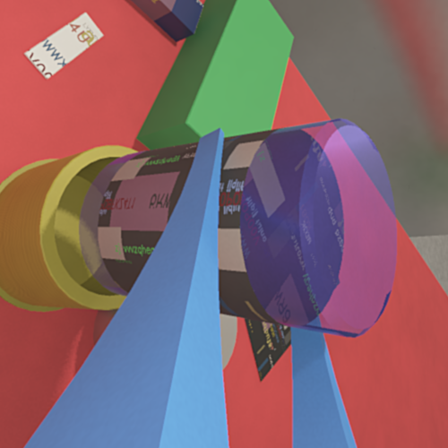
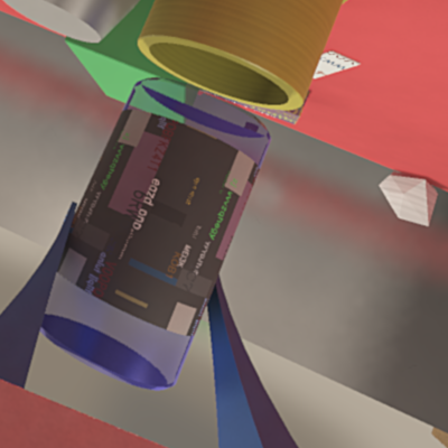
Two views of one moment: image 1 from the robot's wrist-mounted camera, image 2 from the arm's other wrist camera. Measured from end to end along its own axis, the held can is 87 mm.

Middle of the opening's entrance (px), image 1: (119, 222)
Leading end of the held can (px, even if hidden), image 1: (141, 221)
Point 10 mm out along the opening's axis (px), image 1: (136, 220)
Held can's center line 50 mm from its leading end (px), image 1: (245, 221)
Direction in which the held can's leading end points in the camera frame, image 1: [-0.78, 0.15, 0.60]
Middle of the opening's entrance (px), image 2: (216, 75)
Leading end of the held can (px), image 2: (202, 109)
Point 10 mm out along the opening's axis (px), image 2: (205, 100)
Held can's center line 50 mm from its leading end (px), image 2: (146, 241)
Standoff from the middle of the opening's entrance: 13.3 mm
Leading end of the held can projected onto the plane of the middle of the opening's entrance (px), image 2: (216, 75)
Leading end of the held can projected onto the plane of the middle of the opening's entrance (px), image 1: (119, 224)
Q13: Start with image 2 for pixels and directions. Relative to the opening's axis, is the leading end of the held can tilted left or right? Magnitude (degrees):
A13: Right, 1°
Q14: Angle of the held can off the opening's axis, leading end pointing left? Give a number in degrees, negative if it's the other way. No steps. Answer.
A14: -1
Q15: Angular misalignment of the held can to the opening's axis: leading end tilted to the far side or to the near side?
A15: Far side
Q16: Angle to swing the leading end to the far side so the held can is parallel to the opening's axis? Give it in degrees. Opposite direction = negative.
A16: -5
